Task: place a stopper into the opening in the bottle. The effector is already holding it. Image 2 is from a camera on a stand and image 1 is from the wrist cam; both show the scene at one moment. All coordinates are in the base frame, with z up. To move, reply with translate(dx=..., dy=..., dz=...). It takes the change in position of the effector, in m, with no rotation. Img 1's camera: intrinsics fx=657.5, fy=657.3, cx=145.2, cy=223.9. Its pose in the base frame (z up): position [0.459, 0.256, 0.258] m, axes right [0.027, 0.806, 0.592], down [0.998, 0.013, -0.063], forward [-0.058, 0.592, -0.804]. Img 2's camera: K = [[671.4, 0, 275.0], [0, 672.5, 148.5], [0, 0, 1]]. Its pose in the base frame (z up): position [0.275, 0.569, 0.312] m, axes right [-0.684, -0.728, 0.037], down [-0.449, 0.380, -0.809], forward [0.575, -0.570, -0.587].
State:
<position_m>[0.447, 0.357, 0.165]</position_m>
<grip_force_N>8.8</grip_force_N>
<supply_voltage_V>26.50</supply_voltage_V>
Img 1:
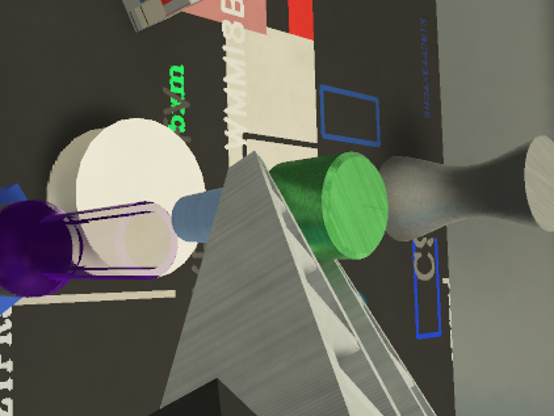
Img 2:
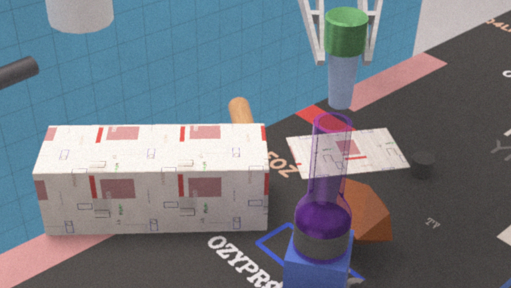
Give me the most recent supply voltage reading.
26.50 V
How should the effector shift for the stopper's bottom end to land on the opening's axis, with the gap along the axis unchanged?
translate(dx=0.004, dy=-0.002, dz=0.000)
